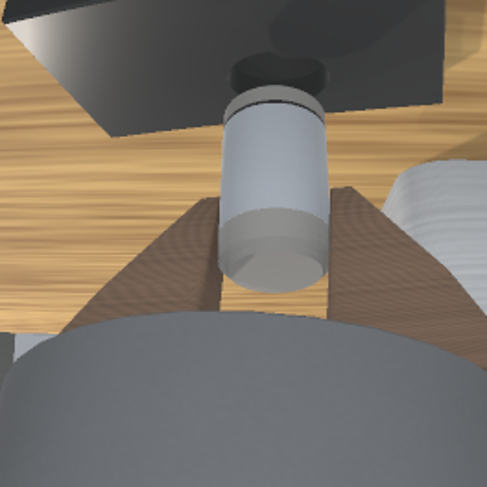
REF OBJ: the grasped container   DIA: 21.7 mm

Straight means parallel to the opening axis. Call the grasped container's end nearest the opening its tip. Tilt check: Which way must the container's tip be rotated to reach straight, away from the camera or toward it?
The tip must be rotated 11° toward the camera.

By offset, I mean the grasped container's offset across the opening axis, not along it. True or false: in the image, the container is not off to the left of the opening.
False

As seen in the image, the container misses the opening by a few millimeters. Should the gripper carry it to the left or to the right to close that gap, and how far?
To the right, 1 mm

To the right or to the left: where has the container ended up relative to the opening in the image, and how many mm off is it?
To the left, 1 mm
